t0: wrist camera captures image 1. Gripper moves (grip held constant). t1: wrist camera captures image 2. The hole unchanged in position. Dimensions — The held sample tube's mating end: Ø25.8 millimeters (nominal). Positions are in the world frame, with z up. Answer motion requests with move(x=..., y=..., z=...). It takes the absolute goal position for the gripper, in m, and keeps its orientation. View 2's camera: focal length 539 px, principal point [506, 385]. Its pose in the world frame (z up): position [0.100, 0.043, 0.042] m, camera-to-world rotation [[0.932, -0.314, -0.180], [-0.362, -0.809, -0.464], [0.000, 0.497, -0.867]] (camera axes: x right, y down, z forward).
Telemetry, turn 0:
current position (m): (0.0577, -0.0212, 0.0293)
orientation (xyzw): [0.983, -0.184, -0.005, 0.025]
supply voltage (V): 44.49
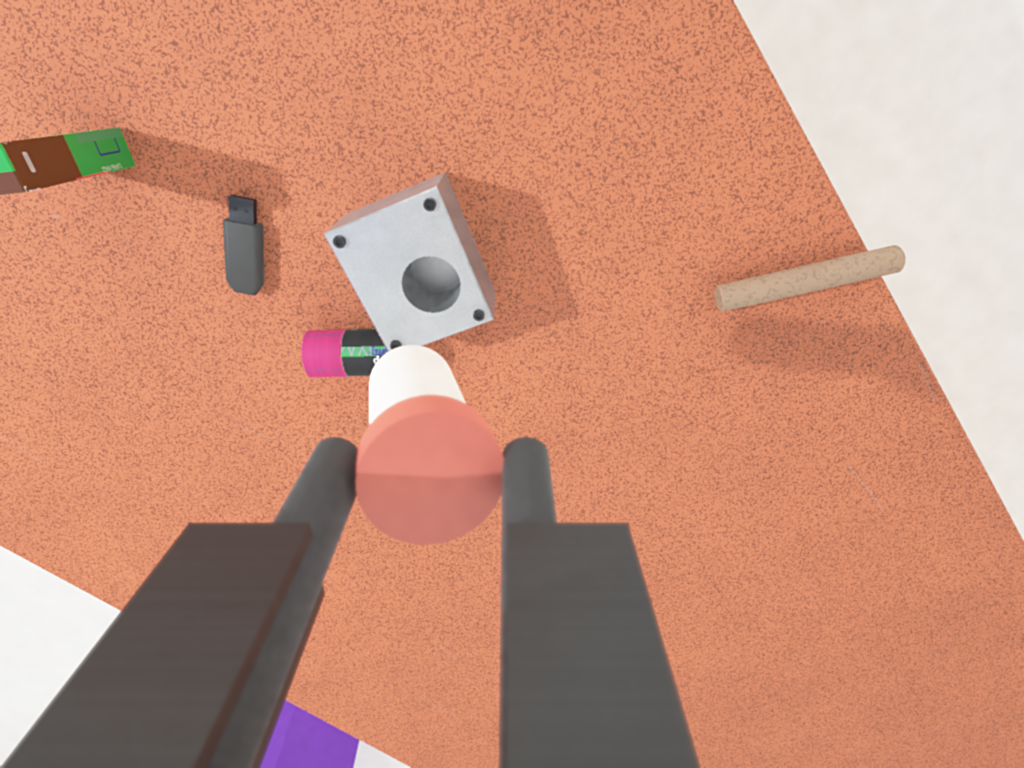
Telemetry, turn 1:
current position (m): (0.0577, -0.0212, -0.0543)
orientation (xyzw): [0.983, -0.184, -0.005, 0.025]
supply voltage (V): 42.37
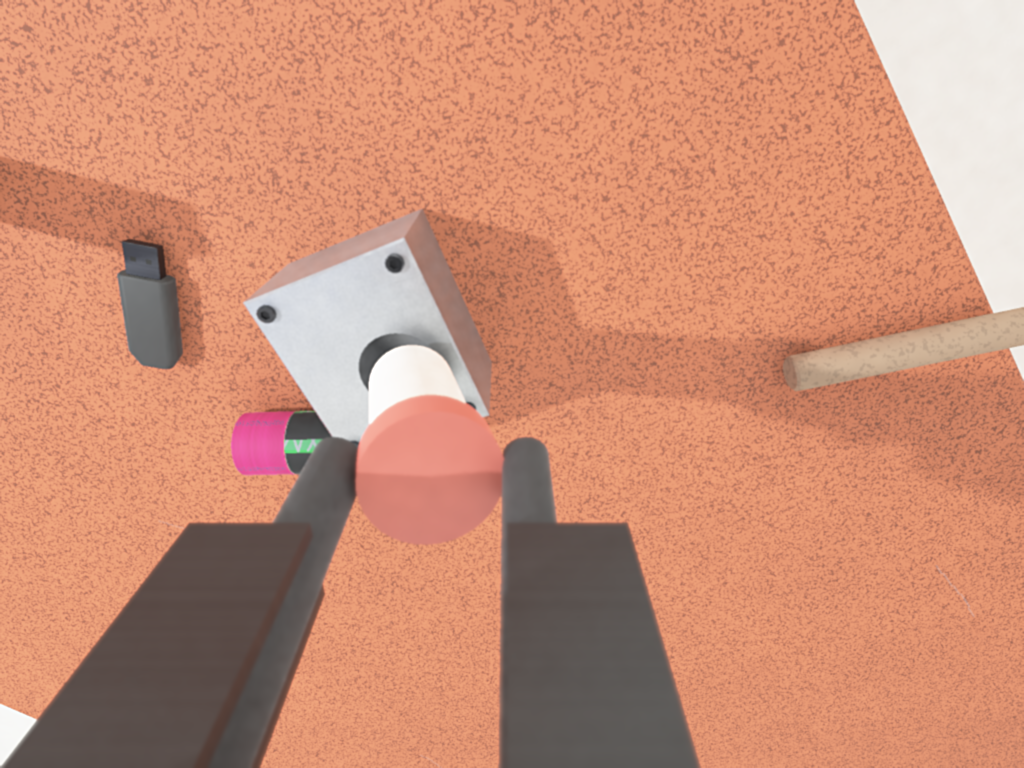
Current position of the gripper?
(0.0577, -0.0212, -0.0543)

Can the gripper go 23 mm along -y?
move(x=0.0577, y=-0.0442, z=-0.0543)

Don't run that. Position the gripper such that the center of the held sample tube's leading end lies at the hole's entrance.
move(x=0.0533, y=-0.0191, z=-0.0622)
